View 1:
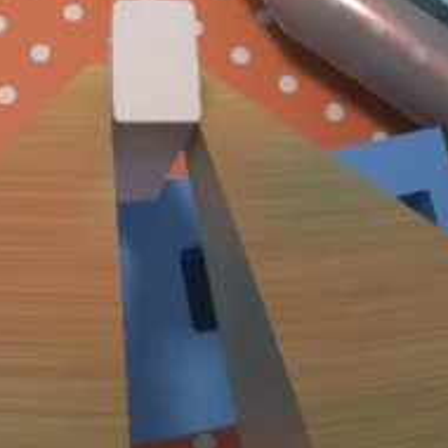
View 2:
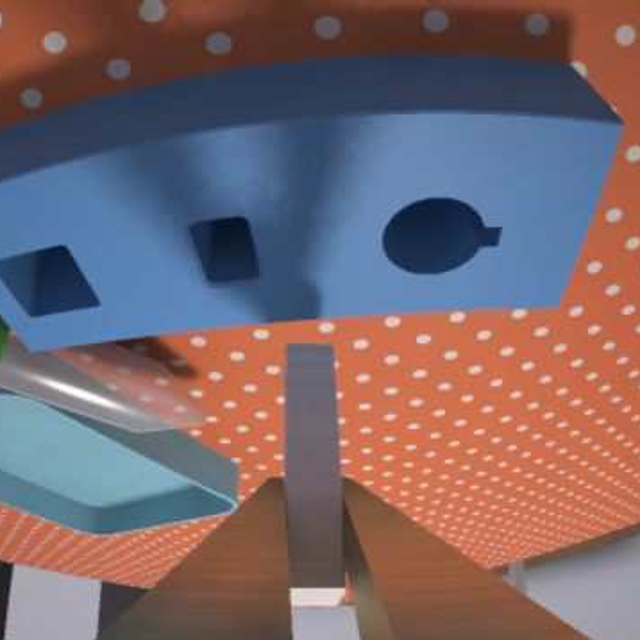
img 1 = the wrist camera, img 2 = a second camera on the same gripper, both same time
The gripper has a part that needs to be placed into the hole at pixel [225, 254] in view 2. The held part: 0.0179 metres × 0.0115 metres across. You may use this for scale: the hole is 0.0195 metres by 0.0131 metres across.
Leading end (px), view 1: (129, 160)
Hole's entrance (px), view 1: (215, 285)
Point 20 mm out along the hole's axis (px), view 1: (233, 274)
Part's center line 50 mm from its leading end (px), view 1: (151, 77)
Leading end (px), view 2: (308, 366)
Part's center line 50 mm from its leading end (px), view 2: (312, 564)
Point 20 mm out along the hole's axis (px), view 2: (219, 323)
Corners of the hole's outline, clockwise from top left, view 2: (185, 226), (246, 218), (262, 281), (207, 287)
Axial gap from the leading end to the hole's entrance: 12 mm
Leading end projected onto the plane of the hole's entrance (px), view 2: (306, 327)
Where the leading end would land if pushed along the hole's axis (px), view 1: (127, 175)

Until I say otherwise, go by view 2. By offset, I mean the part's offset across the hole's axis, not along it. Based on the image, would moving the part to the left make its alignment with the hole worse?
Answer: No

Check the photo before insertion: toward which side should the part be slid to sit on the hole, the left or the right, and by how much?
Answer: The left, 20 mm

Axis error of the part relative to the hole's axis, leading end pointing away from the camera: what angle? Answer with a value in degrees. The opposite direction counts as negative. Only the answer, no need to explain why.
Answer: 3

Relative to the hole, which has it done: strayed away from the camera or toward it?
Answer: away

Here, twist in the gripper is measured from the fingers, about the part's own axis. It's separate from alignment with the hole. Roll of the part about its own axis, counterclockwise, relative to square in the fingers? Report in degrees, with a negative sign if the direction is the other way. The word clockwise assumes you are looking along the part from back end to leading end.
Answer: 0

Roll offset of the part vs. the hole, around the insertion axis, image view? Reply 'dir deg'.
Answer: cw 8

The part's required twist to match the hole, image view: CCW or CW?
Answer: CCW
